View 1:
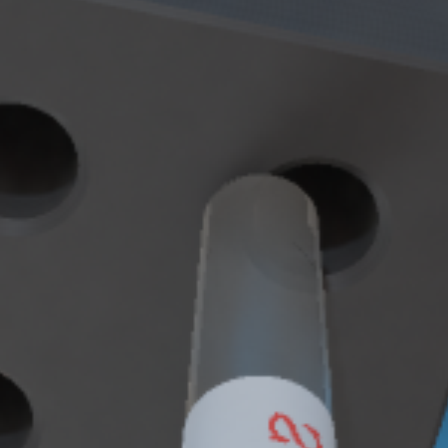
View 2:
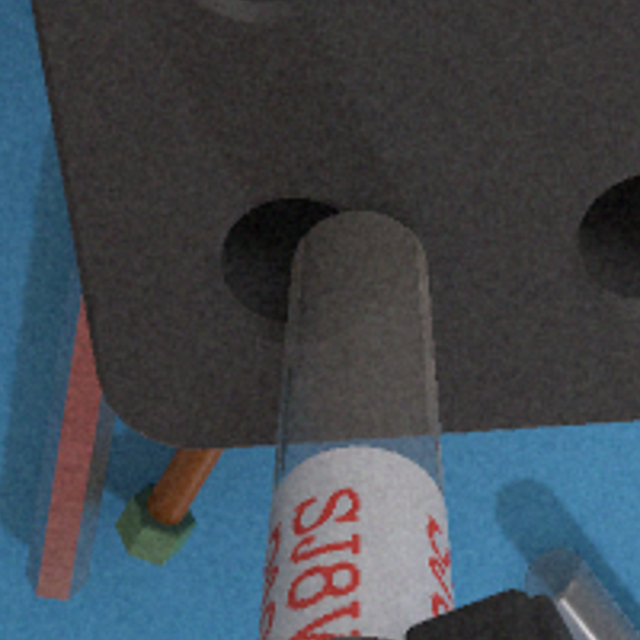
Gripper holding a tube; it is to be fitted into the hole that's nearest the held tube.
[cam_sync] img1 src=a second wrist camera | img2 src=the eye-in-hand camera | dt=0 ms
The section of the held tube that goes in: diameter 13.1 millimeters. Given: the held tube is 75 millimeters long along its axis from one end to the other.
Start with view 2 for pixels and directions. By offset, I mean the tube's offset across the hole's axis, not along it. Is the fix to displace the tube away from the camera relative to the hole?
Yes
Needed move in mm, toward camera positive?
-0.8 mm
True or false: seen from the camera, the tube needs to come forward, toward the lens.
False
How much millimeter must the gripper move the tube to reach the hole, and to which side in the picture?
6.4 mm to the left
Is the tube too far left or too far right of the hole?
right
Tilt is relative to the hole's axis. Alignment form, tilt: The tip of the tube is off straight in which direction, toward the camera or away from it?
The tip is off straight by 3° away from the camera.
